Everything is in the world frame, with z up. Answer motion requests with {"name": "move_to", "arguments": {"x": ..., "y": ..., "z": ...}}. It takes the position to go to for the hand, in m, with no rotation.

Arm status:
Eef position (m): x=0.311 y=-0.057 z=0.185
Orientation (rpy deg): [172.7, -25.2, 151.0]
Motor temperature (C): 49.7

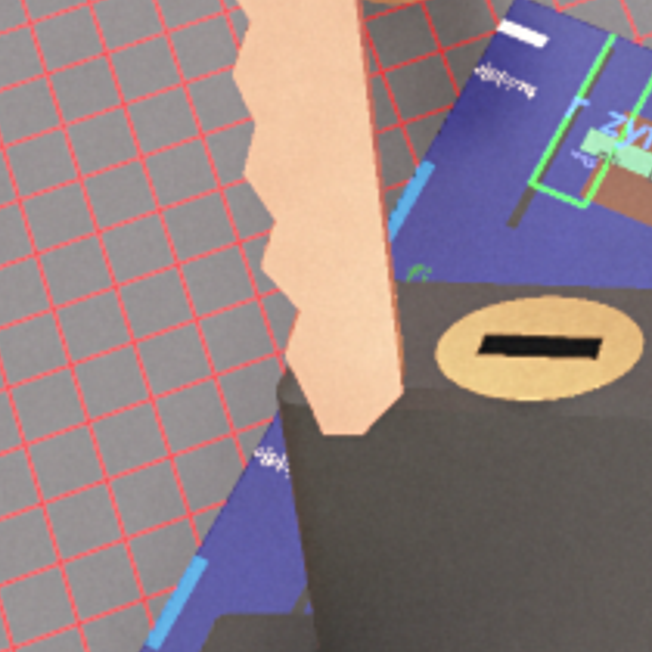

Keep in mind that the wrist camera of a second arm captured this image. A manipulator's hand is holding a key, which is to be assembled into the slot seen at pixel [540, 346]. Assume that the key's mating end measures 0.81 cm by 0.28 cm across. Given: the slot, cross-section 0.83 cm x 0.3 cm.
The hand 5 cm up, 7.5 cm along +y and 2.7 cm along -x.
{"name": "move_to", "arguments": {"x": 0.284, "y": 0.018, "z": 0.235}}
